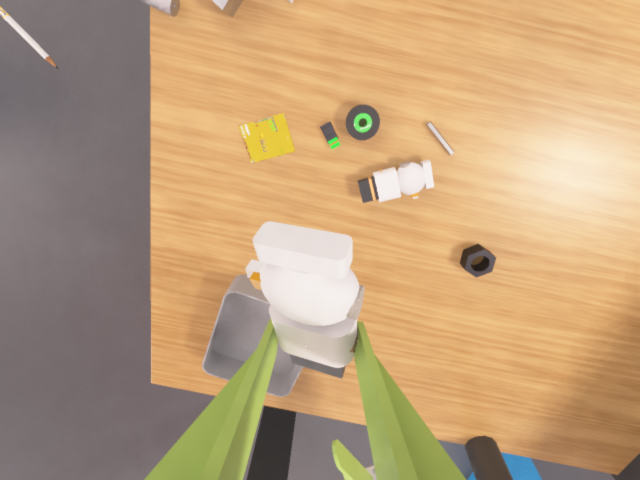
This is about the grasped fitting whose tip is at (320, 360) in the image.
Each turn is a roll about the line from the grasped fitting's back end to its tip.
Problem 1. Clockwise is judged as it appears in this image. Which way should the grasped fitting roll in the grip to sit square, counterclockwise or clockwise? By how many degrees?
counterclockwise, 17.7 deg
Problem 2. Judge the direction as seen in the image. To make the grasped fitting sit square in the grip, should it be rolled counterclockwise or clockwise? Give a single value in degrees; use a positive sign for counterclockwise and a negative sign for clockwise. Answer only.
17.7
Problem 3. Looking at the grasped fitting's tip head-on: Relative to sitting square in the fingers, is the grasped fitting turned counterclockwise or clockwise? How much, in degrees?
counterclockwise, 17.7 deg
